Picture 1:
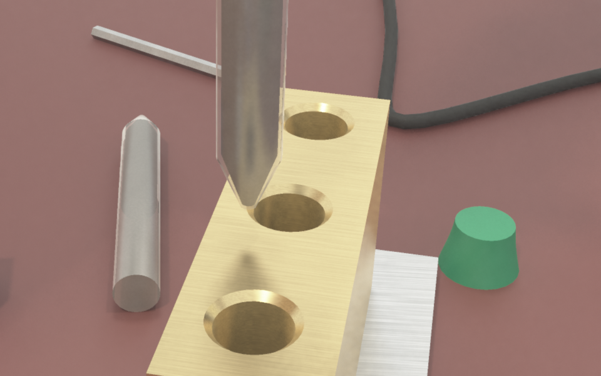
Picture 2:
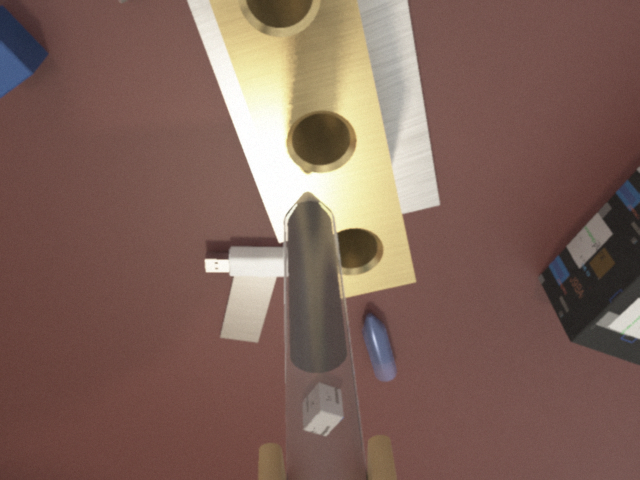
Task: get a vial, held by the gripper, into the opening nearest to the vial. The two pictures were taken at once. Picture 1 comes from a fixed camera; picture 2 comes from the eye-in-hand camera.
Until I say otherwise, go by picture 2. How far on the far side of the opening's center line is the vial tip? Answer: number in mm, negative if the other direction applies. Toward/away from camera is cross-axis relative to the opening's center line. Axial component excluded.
14.0
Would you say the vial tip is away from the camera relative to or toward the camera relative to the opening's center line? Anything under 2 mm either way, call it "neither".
Away
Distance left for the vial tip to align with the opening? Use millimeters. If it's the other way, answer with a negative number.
-5.8
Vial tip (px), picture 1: x=248, y=205
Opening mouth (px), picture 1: x=289, y=206
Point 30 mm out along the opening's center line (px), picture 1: x=294, y=101
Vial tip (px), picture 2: x=307, y=196
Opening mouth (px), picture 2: x=321, y=143
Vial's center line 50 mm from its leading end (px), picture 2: x=315, y=309
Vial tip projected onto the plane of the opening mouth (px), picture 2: x=306, y=182
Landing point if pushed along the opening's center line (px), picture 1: x=247, y=231
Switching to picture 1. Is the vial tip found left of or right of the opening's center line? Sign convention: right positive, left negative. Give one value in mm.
-10.2
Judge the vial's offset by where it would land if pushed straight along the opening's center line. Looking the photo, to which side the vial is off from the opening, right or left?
Left
